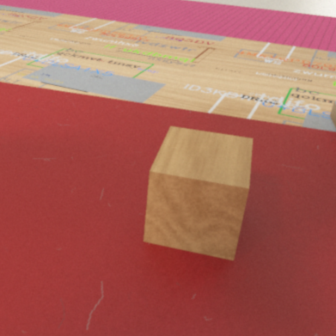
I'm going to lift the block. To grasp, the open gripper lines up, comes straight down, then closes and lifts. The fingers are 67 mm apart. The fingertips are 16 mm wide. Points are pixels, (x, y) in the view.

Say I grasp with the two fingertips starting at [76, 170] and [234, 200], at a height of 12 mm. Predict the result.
A finger hits the block on the way in.
